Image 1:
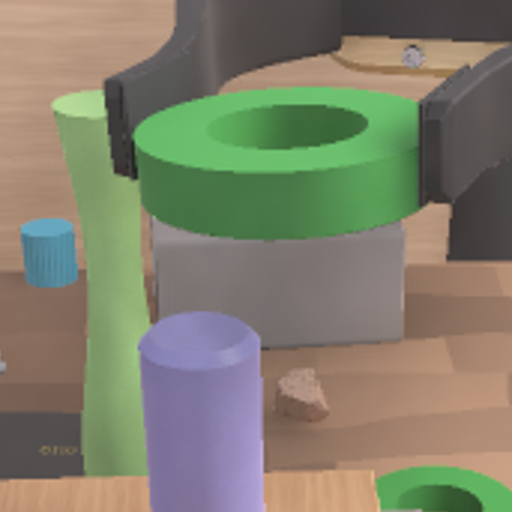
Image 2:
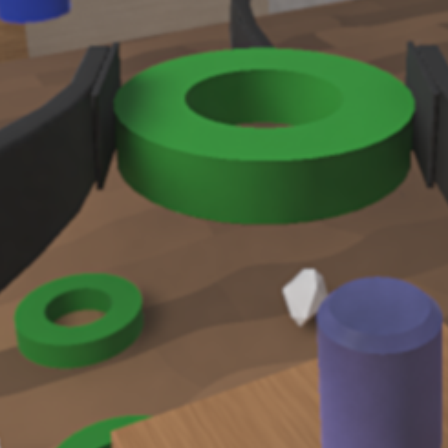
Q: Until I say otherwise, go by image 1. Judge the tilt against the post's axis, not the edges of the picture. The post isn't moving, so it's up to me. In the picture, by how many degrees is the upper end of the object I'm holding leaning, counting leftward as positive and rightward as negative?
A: 2.4°
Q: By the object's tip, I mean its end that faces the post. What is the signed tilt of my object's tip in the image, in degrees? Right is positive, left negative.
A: 2.4°
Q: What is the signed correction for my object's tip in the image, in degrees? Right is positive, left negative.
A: -2.4°
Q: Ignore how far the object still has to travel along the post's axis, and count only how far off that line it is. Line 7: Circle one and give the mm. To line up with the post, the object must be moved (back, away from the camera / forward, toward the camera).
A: Back, away from the camera, 8.6 mm
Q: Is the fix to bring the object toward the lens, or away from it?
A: Away from the lens, 8.6 mm.
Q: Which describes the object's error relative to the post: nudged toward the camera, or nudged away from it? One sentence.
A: It's nudged toward the camera.
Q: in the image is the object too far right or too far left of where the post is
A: too far right
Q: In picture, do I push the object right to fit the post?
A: No
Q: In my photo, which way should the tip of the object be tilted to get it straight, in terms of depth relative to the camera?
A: Away from the camera
